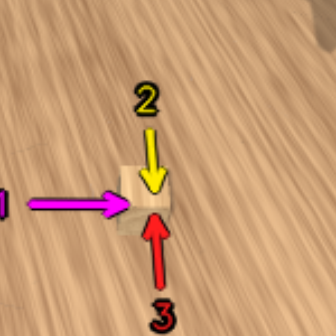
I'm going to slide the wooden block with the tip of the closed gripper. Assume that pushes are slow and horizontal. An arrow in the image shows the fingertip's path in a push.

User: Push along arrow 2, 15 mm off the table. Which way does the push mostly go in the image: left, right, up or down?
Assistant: down

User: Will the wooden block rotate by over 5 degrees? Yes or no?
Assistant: Yes
